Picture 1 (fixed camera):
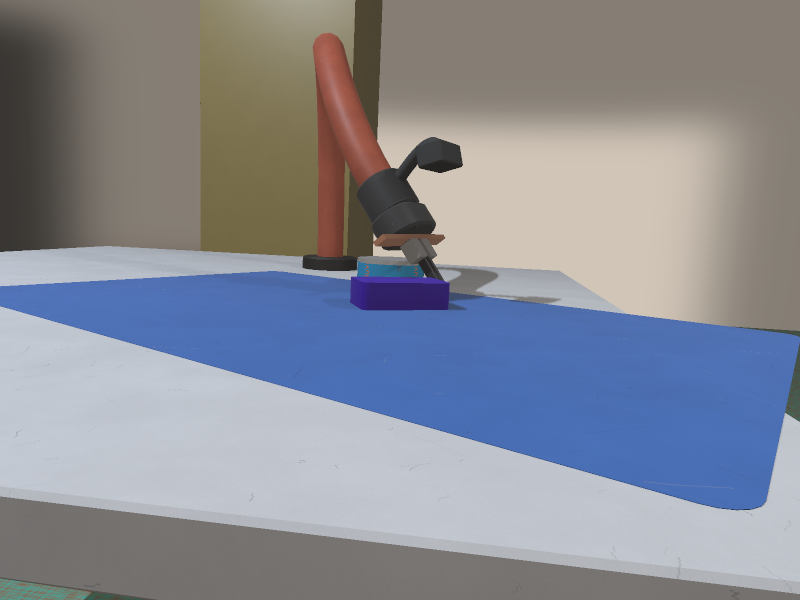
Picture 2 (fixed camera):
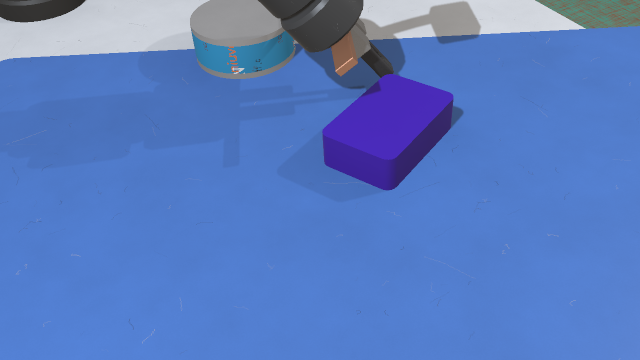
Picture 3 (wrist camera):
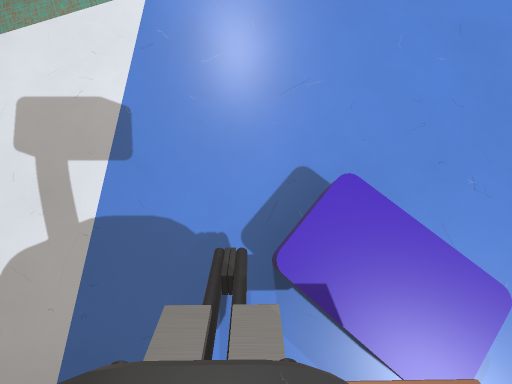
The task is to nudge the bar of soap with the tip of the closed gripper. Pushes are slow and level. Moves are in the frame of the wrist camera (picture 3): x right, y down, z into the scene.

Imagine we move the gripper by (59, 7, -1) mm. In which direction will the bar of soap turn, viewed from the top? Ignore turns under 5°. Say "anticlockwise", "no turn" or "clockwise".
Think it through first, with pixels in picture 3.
The push goes from (231, 256) to (356, 272).
In picture 3, it goes mostly right.
The center of mass is at (377, 276).
The push's line passes through the center of mass.
Pushing right, through the center of mass, slides it with almost no turn.
Answer: no turn
